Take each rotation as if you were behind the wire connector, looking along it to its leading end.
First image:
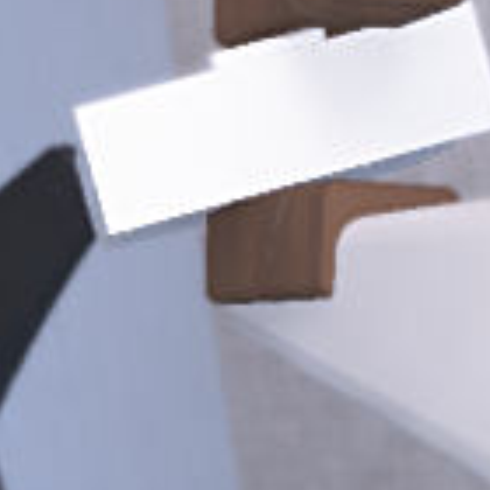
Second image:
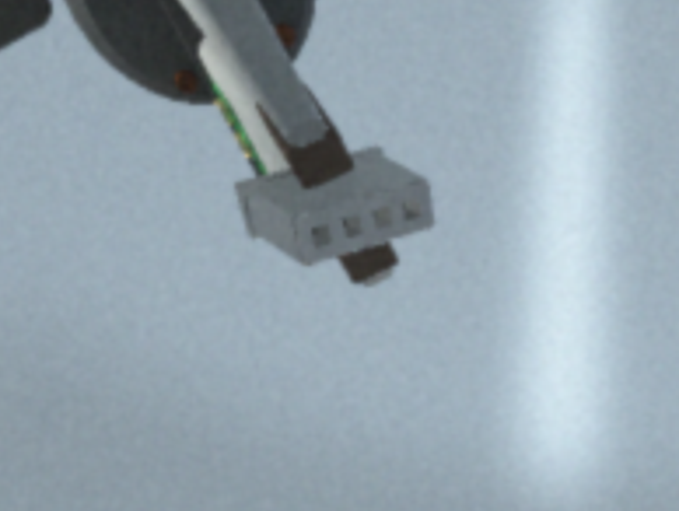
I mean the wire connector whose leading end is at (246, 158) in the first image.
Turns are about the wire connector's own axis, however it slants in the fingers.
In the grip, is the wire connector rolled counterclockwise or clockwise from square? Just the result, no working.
Counterclockwise
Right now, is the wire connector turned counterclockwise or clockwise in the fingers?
Counterclockwise
